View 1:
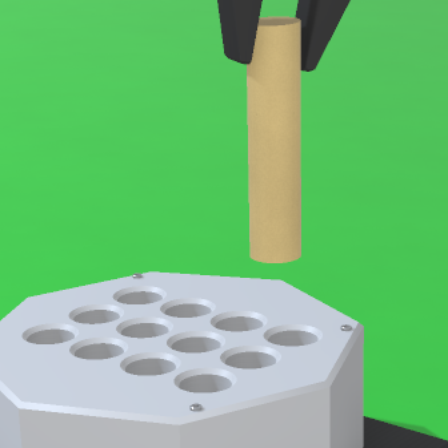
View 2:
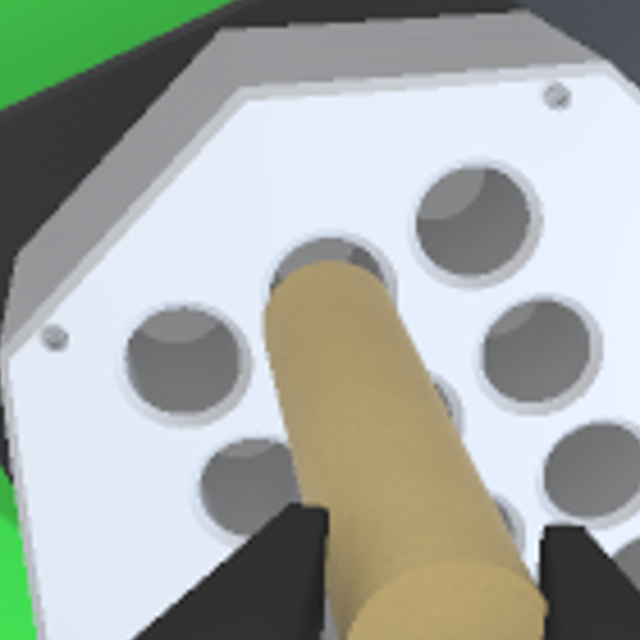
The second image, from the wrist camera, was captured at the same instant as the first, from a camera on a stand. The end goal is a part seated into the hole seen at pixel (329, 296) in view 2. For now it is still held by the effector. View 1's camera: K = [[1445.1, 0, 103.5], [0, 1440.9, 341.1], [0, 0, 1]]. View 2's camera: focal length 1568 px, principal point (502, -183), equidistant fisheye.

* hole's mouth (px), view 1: (250, 356)
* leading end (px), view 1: (275, 255)
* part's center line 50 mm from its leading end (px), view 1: (274, 116)
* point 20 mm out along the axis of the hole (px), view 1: (249, 306)
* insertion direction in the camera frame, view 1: [0.06, 0.93, 0.37]
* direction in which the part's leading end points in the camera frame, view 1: [0.05, 0.93, 0.37]
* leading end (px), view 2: (329, 324)
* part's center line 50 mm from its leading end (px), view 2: (389, 488)
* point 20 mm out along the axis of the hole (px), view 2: (346, 340)
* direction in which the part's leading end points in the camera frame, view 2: [-0.23, -0.04, 0.97]
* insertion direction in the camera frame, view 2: [-0.23, -0.04, 0.97]
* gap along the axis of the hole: 42.3 mm
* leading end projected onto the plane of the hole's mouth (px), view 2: (295, 232)
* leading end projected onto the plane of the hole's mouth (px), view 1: (277, 364)

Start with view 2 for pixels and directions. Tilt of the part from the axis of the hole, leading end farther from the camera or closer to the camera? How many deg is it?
0 degrees

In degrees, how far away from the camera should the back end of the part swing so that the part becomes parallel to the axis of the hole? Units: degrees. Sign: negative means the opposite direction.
0

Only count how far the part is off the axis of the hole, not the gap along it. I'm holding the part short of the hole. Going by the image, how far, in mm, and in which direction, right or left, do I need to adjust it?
1.5 mm, right

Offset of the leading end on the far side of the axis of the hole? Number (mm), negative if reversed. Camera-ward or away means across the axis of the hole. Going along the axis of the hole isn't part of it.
-12.2

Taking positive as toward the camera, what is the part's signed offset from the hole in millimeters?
+12.2 mm

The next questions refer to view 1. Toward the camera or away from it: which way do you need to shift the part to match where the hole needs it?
Away

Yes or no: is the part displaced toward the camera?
Yes
